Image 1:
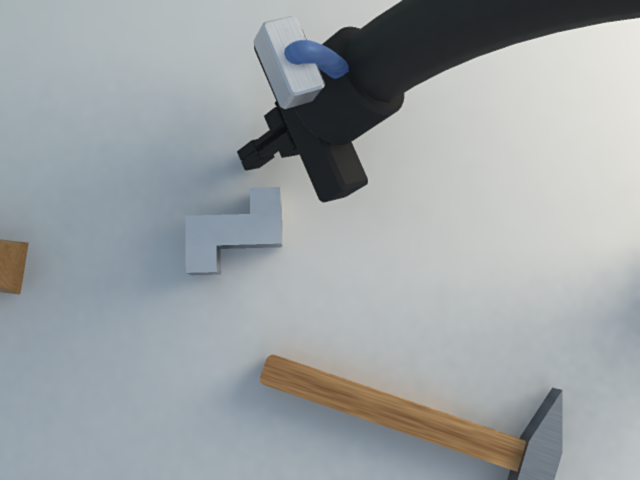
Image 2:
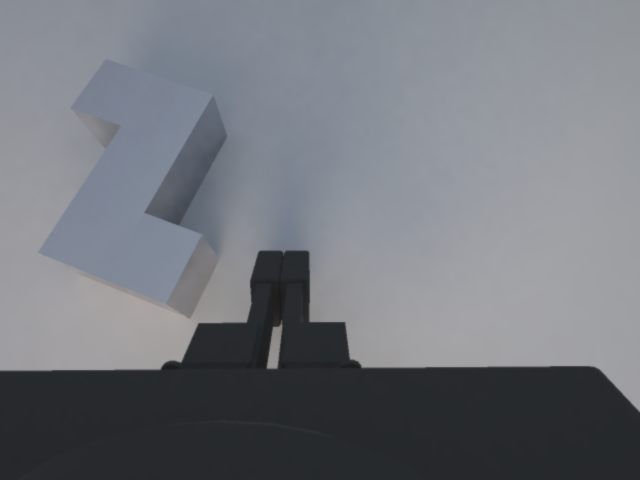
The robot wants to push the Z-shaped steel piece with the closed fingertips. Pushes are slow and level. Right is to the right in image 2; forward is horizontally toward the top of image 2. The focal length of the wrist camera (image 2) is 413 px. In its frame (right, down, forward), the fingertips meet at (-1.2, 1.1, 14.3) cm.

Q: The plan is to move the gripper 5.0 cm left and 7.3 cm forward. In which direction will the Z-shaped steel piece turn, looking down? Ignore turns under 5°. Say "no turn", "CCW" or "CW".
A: CCW

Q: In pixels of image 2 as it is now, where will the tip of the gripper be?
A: (166, 100)

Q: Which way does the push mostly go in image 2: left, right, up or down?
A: up

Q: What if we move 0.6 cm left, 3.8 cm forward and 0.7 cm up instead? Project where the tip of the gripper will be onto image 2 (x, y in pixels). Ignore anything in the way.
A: (270, 166)
